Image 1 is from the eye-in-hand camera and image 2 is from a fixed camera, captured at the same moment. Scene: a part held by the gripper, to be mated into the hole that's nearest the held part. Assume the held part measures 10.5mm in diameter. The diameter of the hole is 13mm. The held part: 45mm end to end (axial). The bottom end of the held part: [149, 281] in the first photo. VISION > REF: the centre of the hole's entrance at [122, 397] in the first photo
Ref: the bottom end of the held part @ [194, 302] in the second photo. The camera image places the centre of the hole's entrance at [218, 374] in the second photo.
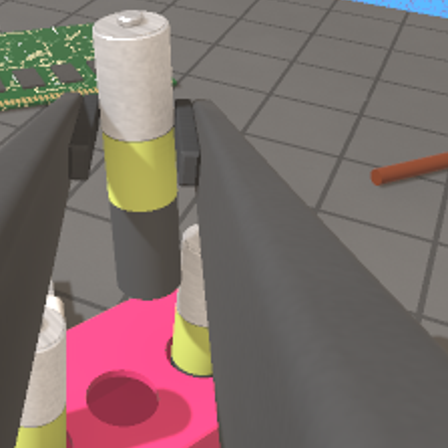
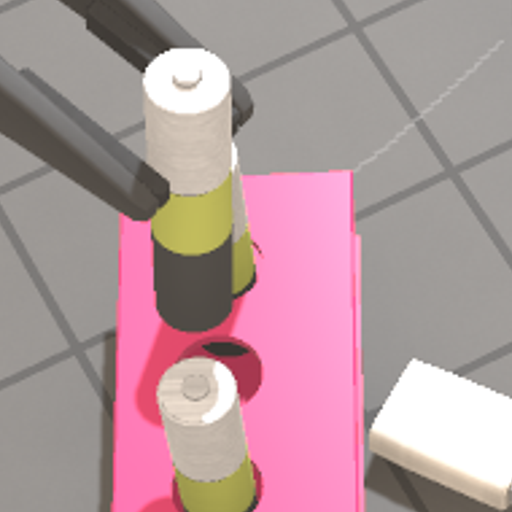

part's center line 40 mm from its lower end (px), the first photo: [132, 50]
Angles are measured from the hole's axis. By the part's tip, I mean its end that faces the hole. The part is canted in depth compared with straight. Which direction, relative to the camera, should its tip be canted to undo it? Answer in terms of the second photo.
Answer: Away from the camera
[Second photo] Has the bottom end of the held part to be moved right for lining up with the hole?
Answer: yes
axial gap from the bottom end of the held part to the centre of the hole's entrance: 25 mm
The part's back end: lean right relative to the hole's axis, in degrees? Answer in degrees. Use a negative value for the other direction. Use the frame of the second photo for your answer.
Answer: 6
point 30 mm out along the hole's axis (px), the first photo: [130, 261]
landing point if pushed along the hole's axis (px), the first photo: [141, 389]
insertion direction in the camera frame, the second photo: [0.06, 0.43, 0.90]
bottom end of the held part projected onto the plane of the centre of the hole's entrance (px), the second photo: [213, 397]
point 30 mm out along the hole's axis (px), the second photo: [194, 256]
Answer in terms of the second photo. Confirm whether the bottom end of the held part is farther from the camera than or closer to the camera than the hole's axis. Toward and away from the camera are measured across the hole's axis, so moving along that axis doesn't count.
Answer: closer
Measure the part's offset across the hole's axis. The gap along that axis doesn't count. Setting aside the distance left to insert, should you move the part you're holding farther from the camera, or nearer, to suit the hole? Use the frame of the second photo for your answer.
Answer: Farther
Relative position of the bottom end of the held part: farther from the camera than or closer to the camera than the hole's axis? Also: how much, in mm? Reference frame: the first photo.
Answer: farther, 2 mm
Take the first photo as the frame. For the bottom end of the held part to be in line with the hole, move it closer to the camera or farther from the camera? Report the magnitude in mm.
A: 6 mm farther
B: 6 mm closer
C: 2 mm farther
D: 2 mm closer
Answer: D
